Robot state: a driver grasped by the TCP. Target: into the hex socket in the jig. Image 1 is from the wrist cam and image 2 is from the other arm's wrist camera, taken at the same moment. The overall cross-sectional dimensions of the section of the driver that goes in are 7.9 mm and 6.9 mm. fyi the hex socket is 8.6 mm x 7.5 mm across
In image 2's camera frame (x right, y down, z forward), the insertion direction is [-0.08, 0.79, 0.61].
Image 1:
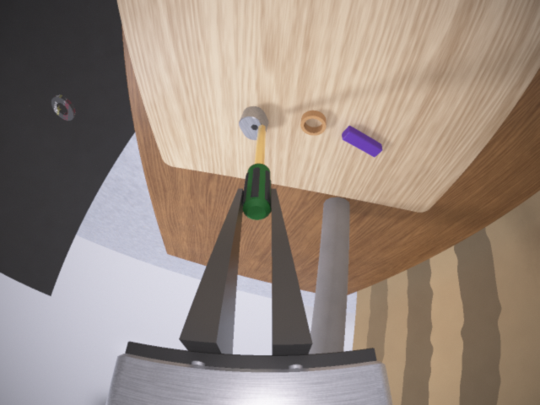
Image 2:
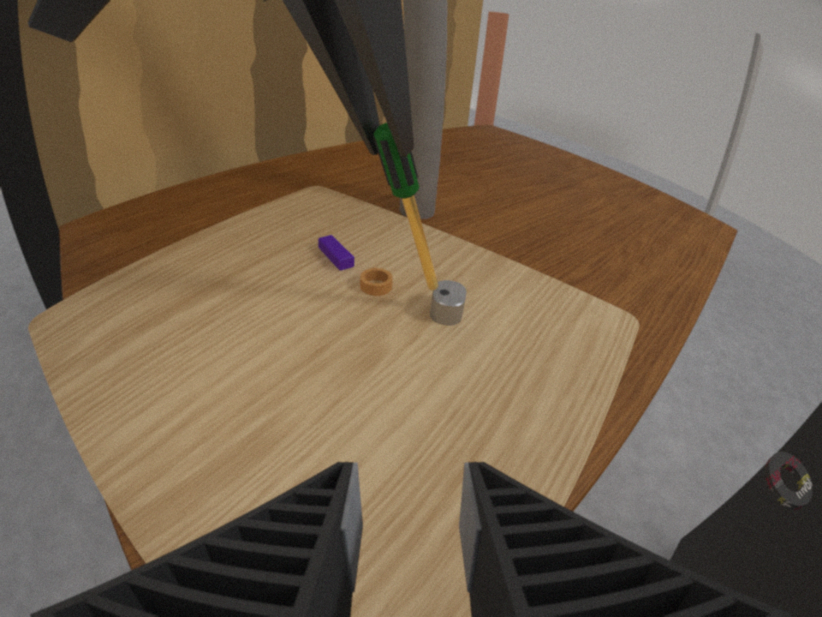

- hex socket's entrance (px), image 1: (254, 127)
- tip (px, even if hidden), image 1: (261, 127)
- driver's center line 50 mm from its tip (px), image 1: (260, 149)
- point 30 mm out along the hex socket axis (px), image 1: (248, 146)
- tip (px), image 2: (433, 287)
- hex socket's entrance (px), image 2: (444, 292)
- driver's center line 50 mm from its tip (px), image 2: (419, 235)
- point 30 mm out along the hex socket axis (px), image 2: (449, 258)
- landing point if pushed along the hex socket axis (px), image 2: (433, 289)
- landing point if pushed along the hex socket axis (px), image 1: (262, 126)
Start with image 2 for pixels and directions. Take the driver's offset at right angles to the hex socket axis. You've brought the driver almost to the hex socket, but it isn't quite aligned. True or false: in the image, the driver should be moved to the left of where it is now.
False
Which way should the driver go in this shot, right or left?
It should go right.
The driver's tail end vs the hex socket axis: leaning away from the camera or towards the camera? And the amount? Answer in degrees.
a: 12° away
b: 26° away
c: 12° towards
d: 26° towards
c
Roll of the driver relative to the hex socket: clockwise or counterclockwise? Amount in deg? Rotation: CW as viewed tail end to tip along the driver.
Unclear from this view: probably between 32° clockwise and 5° counterclockwise. I'd look again from closer, or from another side.
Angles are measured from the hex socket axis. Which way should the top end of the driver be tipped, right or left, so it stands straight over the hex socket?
It should be tipped right.
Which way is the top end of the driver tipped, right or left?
It's tipped left.
